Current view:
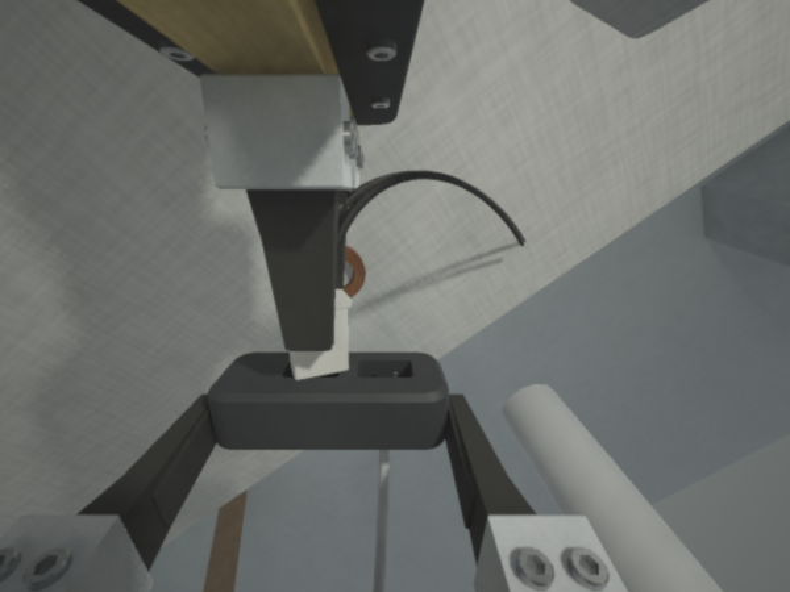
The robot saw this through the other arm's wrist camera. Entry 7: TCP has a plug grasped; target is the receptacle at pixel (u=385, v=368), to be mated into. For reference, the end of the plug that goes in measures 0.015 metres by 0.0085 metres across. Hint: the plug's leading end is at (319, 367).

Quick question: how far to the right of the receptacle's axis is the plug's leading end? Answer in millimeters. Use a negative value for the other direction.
-18.5

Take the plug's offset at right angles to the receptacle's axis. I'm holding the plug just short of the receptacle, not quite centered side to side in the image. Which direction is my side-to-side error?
Leftward.

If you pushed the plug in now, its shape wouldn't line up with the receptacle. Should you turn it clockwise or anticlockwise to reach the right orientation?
Turn it clockwise.

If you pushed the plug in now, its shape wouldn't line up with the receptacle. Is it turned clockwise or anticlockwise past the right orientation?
It's turned anticlockwise past it.

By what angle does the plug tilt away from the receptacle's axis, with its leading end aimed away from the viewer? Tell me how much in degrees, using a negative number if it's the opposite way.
2

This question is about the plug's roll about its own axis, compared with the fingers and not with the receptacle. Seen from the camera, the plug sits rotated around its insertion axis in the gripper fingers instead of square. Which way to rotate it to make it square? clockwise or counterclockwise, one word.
clockwise

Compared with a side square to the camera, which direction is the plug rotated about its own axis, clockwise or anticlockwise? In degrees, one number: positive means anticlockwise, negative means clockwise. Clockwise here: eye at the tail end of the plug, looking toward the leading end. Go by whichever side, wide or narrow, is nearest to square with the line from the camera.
10
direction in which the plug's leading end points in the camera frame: [-0.02, 0.94, 0.34]
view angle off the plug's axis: 58 degrees
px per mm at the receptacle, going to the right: 3.5

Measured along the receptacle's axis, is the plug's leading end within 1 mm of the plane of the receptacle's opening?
yes
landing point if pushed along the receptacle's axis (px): (319, 368)
